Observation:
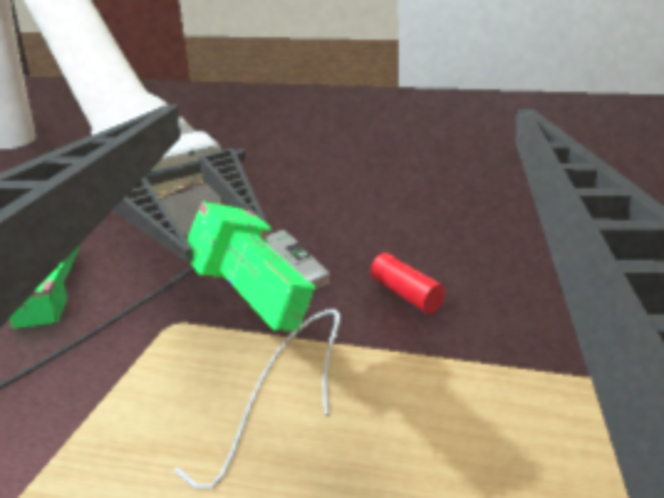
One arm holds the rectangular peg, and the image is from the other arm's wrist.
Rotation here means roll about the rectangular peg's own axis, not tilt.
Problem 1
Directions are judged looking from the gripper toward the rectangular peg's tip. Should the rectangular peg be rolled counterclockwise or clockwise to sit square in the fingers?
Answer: Clockwise
